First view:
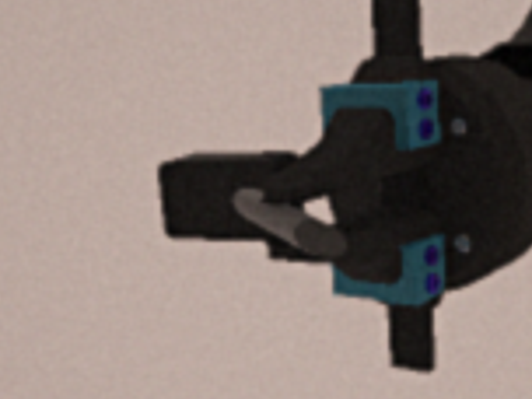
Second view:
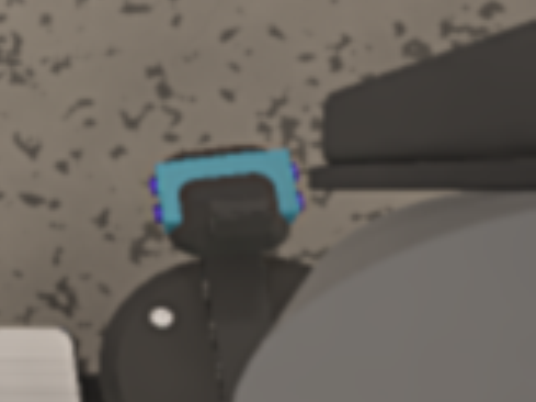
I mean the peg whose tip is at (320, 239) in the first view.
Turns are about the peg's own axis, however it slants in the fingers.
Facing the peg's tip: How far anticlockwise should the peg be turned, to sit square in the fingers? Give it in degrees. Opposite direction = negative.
29.8
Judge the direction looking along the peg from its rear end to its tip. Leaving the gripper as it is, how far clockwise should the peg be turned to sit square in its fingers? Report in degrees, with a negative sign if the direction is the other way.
29.8
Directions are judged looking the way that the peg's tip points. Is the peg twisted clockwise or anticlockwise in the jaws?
Anticlockwise
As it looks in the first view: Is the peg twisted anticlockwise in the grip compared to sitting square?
No
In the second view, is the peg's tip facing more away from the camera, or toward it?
Away
